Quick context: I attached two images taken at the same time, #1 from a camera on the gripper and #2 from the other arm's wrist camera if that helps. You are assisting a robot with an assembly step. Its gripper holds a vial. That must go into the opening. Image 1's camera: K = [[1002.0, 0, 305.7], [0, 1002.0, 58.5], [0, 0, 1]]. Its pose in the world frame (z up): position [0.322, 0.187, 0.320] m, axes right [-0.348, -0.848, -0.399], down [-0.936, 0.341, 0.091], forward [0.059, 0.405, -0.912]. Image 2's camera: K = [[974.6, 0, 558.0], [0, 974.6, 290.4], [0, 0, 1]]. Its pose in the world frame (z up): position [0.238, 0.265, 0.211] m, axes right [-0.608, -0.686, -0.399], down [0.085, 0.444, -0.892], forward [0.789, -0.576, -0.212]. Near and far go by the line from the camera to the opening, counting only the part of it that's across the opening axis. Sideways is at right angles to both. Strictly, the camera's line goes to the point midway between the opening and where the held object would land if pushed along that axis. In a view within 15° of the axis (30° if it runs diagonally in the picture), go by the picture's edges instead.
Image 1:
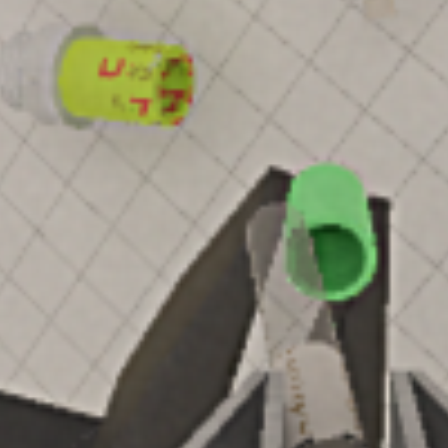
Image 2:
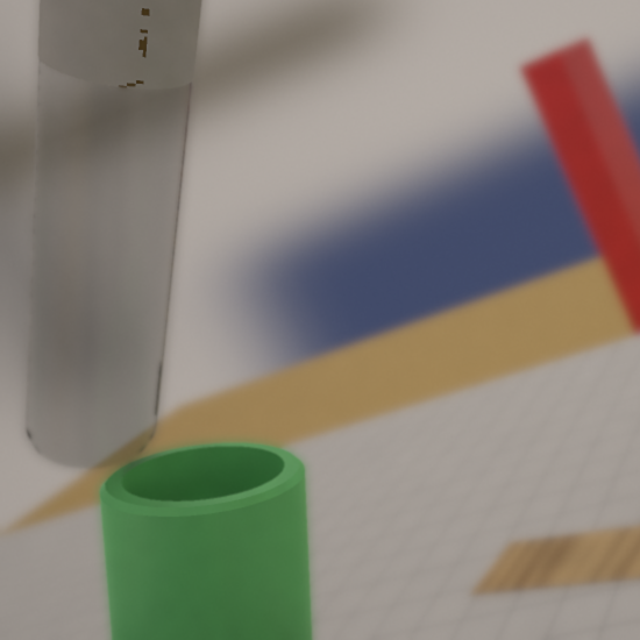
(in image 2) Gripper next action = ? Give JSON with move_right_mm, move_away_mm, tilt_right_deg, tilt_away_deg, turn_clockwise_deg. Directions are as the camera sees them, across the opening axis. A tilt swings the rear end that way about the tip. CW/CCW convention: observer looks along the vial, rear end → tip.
{"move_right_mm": 6.8, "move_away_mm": -6.0, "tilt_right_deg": -7, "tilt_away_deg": 19, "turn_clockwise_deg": 0}
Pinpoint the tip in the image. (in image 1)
(275, 225)
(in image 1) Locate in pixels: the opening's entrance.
(329, 258)
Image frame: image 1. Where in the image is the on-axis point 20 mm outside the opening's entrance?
(333, 322)
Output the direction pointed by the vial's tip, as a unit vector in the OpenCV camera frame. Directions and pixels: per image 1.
[-0.16, -0.48, 0.86]
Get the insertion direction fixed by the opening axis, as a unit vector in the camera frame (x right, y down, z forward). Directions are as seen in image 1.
[0.00, -0.18, 0.98]
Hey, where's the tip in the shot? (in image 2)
(92, 436)
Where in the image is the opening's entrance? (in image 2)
(205, 471)
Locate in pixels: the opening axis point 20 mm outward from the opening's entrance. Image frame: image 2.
(185, 165)
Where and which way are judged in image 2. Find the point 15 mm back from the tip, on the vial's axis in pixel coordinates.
(106, 239)
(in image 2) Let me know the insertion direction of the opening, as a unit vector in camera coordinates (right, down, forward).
[0.00, 0.98, 0.18]
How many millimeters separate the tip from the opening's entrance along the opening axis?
1 mm
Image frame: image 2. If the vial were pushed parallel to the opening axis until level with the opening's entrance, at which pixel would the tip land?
(93, 456)
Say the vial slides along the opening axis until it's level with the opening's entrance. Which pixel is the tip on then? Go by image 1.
(275, 221)
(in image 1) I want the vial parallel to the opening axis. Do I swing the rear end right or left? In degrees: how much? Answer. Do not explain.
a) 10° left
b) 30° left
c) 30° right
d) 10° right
a
